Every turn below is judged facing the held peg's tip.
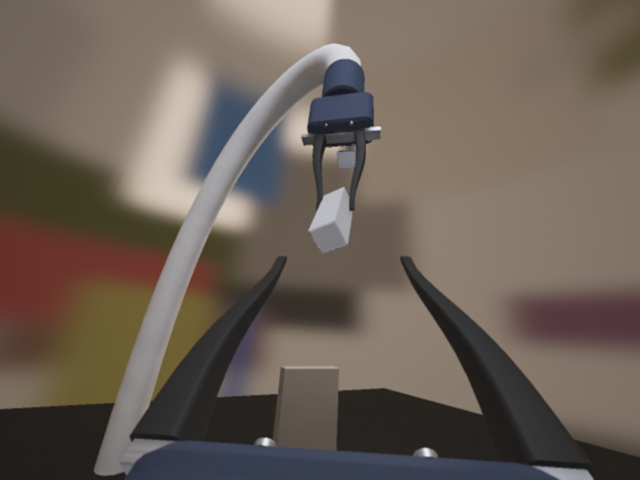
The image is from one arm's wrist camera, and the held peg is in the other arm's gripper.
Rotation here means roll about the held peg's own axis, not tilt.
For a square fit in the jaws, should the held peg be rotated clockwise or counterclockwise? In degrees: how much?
22° clockwise
